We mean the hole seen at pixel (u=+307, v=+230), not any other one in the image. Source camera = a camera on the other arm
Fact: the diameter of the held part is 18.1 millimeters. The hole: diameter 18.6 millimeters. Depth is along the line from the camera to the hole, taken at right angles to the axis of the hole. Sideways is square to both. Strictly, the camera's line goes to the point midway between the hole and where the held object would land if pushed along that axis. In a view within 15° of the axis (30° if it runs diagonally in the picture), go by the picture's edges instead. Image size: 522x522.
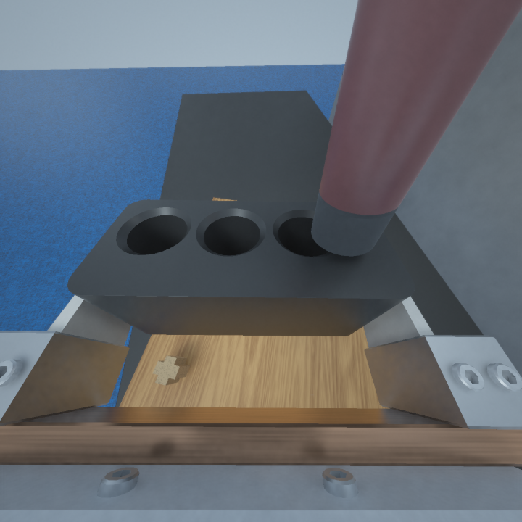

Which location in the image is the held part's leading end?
x=341, y=236
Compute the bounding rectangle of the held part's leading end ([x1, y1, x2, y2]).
[314, 219, 370, 255]
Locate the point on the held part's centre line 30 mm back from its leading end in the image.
x=392, y=104
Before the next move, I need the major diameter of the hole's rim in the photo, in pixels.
59 px
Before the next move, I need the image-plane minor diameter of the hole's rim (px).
38 px
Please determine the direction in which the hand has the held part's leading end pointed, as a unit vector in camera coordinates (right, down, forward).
[0.06, 0.64, 0.76]
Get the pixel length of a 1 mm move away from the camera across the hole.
2.1
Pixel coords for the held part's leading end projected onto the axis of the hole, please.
x=308, y=227
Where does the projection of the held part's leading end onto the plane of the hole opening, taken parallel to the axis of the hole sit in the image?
x=339, y=239
